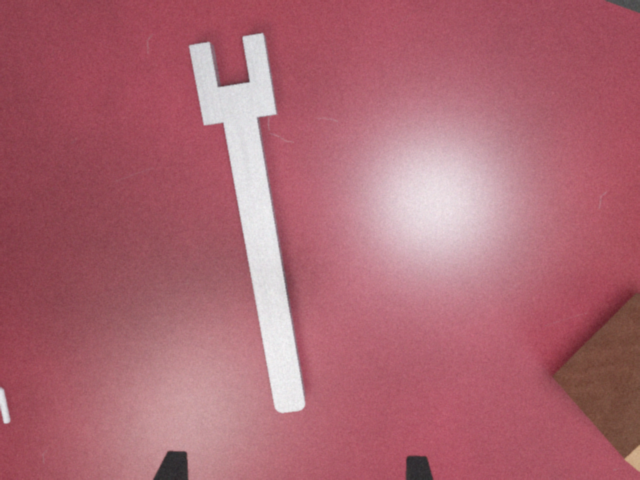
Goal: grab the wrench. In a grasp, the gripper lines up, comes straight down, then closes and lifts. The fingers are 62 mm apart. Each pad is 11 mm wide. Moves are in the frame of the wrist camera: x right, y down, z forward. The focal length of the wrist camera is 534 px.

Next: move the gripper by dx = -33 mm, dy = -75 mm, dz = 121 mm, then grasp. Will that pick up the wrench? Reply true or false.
true

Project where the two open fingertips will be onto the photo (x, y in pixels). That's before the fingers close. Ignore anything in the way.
[182, 220] and [302, 221]

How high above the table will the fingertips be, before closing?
5 mm
